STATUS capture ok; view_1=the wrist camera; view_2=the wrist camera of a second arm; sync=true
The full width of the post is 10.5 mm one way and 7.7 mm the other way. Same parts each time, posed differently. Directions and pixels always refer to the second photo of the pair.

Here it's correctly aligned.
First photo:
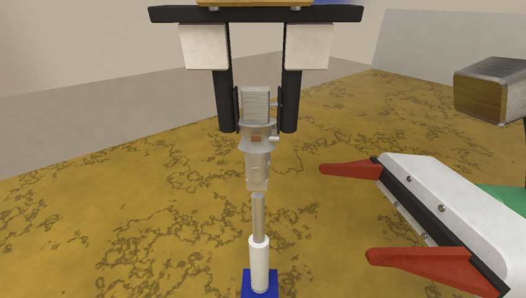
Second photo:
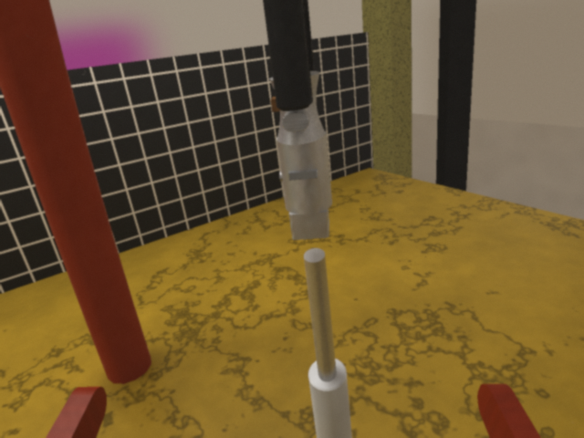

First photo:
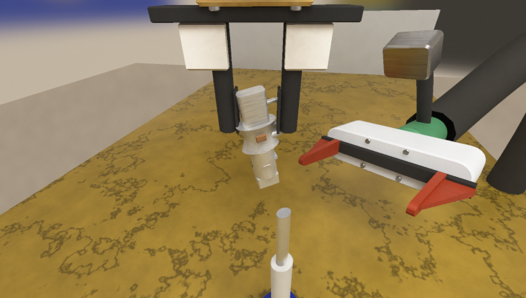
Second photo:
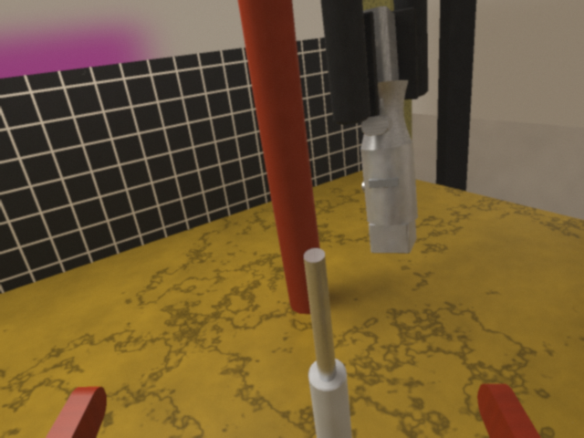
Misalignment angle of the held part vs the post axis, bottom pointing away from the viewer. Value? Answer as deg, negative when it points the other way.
-10
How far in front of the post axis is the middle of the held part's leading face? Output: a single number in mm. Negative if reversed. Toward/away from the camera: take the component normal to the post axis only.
6.3
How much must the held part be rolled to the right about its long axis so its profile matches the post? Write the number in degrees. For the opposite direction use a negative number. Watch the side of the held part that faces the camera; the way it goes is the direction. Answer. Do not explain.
18
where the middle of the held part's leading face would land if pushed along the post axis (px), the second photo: [394, 259]
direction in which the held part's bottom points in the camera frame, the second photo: [0.13, 0.96, 0.23]

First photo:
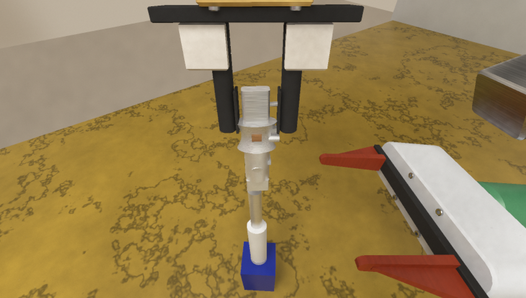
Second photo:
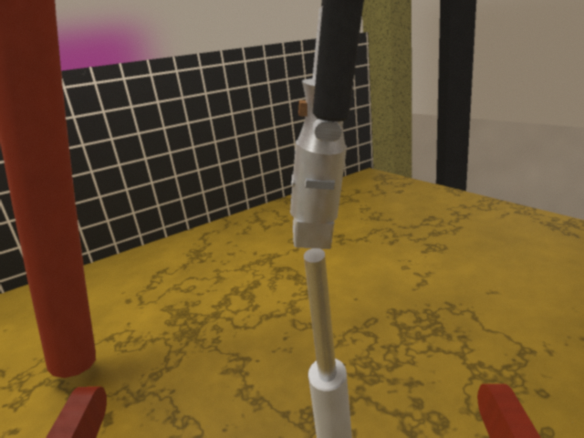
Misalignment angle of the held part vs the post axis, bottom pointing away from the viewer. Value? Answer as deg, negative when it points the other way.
1
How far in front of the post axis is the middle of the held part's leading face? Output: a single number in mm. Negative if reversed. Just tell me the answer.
2.5
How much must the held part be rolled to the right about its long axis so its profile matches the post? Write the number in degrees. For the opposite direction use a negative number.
-6
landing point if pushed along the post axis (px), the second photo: [313, 258]
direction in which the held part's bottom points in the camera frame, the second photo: [-0.08, 0.91, 0.41]
